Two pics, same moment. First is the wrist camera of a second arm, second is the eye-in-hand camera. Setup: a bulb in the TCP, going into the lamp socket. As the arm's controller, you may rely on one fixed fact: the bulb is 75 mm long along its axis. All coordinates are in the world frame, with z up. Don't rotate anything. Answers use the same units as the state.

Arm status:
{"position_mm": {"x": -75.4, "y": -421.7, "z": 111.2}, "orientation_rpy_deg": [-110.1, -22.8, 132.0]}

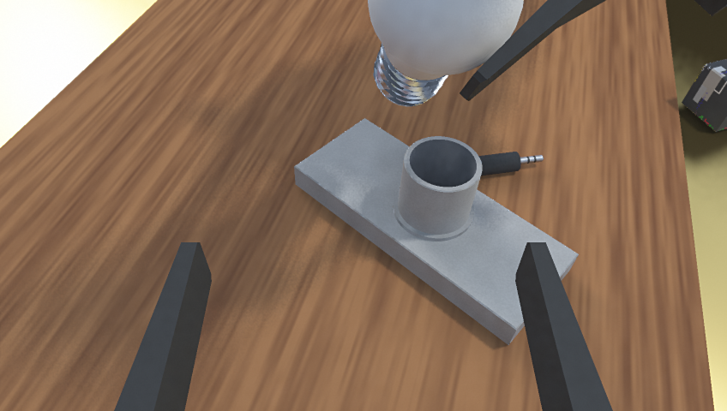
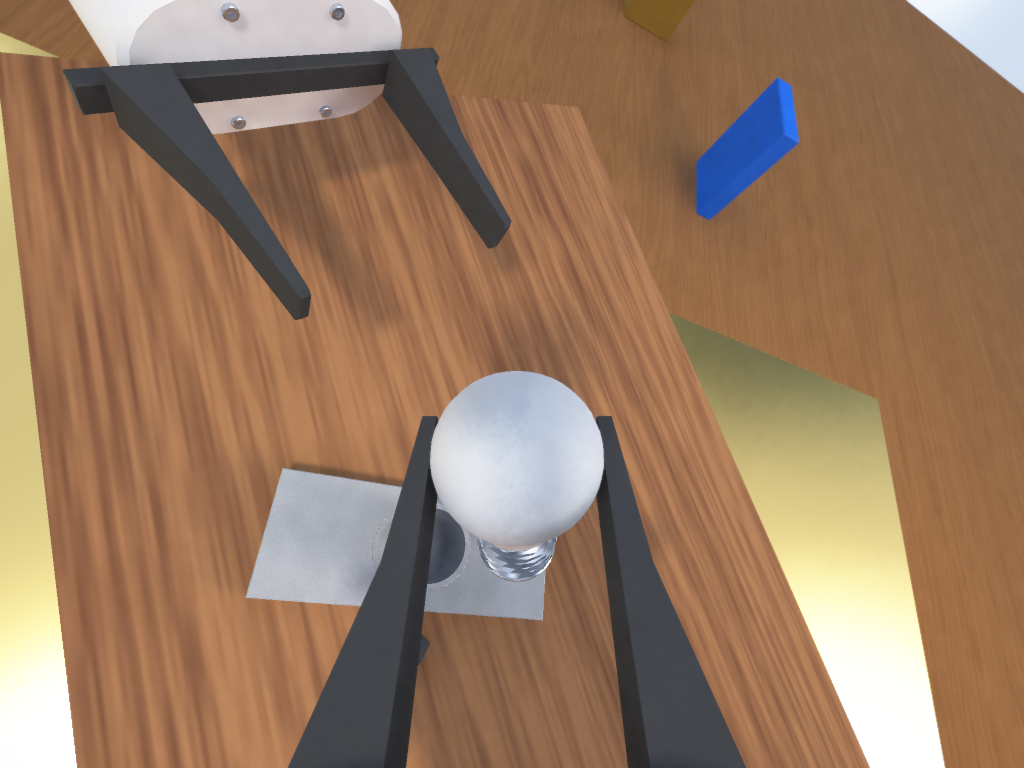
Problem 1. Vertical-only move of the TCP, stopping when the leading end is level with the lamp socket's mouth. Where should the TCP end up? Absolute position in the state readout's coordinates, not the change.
{"x": -75.4, "y": -421.7, "z": 80.2}
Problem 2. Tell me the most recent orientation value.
[-110.1, -22.8, 132.0]
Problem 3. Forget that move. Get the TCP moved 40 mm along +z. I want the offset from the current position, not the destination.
{"x": 0.0, "y": 0.0, "z": 40.0}
